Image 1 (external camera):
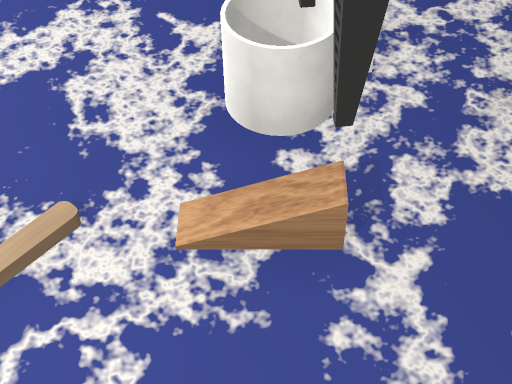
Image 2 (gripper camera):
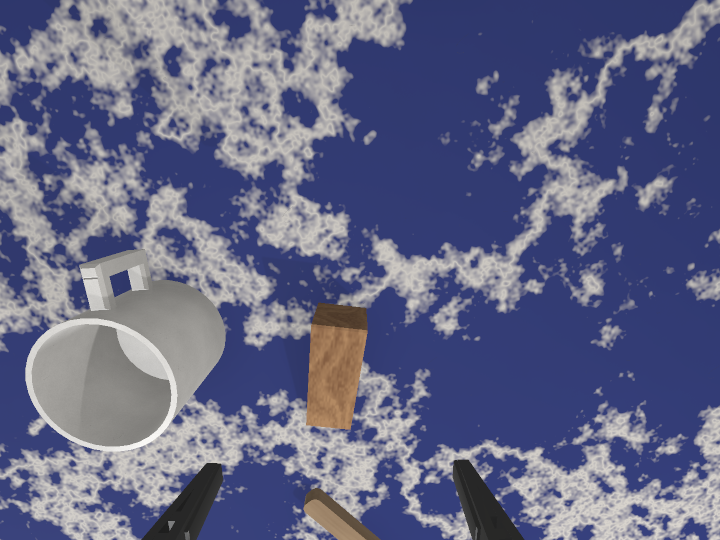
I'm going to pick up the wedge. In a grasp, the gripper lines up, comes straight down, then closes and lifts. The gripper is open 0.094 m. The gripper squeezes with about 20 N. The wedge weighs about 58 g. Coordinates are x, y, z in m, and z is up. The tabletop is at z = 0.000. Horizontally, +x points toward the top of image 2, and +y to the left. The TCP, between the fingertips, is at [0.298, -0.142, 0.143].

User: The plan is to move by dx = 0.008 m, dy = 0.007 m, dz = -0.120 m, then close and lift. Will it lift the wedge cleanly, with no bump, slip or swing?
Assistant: Yes

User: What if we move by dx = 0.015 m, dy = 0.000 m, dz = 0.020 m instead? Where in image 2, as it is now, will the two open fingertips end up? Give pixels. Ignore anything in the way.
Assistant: [197, 480] and [469, 477]

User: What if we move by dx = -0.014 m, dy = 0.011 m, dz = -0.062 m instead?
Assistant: [244, 408] and [405, 406]

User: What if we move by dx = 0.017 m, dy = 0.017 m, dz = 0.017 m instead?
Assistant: [152, 467] and [420, 463]
